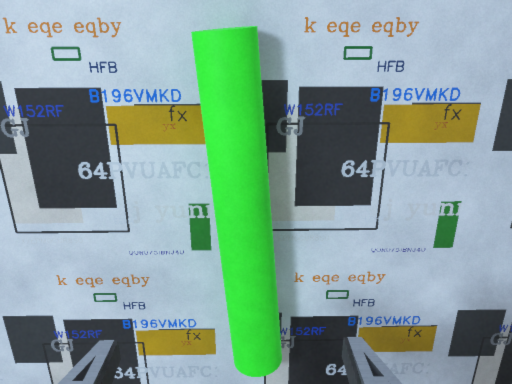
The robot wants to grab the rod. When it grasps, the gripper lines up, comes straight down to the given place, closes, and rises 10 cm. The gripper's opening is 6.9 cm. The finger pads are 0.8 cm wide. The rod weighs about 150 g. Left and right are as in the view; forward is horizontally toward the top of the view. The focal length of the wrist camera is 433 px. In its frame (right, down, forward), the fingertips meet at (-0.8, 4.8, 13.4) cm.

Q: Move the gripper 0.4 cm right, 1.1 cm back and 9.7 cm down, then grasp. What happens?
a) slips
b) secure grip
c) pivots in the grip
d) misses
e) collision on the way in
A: d
